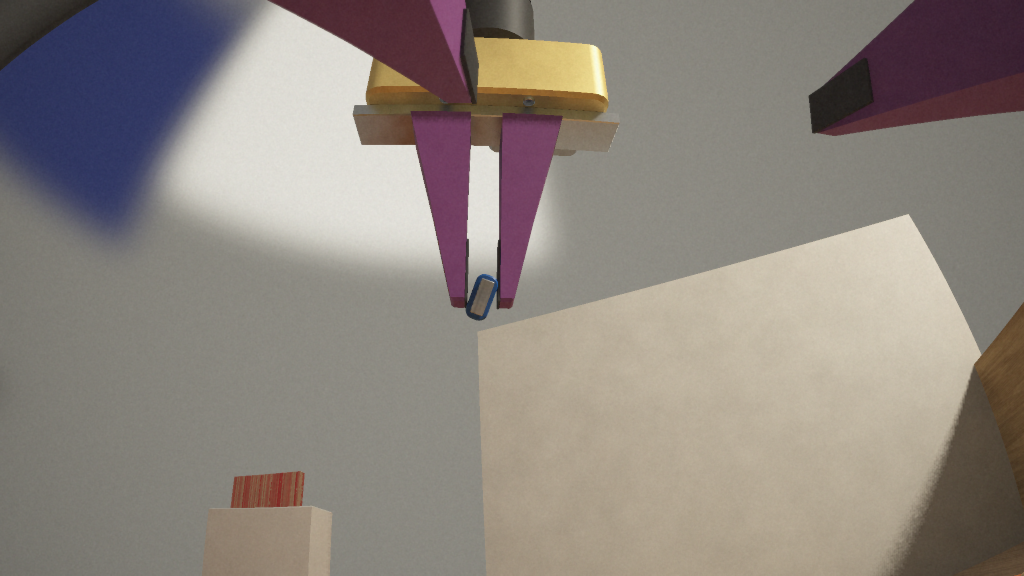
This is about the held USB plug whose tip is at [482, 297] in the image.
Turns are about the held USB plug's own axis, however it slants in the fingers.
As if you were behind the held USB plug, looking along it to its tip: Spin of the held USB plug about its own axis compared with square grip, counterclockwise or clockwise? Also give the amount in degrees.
19° counterclockwise

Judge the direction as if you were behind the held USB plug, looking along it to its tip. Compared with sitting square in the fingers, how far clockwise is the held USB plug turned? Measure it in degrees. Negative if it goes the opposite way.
-19

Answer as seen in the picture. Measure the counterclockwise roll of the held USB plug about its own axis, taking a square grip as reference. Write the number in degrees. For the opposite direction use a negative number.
-19

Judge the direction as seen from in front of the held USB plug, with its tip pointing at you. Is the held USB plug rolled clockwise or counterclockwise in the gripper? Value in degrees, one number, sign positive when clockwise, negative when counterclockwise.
19
